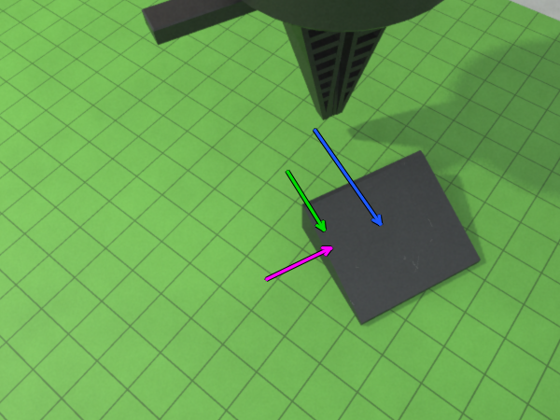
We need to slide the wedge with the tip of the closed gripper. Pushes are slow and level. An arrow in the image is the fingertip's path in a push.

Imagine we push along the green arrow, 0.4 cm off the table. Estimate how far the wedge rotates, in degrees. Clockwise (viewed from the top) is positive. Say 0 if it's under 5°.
-15
